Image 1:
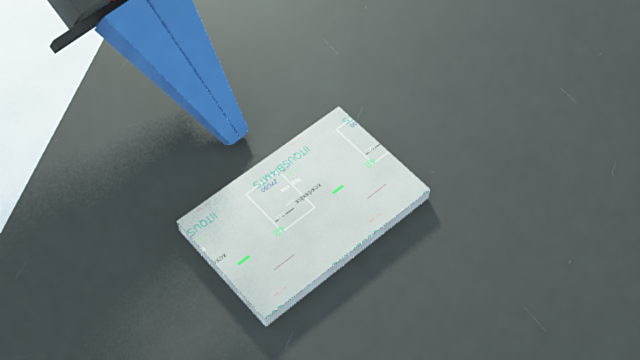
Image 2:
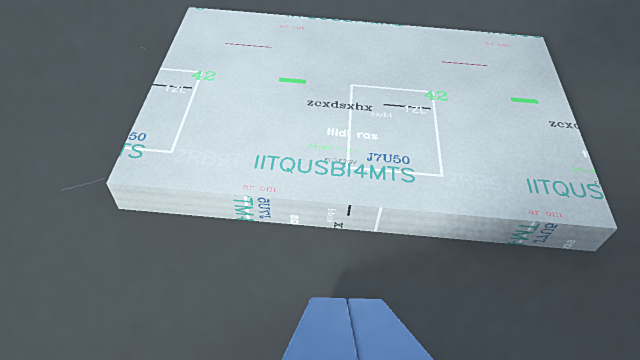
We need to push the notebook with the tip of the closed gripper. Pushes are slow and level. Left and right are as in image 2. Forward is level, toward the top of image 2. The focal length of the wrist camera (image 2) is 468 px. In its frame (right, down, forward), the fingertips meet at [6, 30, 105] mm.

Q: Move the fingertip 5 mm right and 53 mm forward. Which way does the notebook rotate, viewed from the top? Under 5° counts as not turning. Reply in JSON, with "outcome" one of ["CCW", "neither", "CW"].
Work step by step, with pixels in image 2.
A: The push goes from [345, 312] to [357, 142].
In image 2, it goes mostly up.
The center of mass is at [361, 110].
The push's line passes through the center of mass.
Pushing up, through the center of mass, slides it with almost no turn.
Answer: {"outcome": "neither"}

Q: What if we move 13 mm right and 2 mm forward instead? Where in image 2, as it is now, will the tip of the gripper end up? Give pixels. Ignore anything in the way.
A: [399, 303]
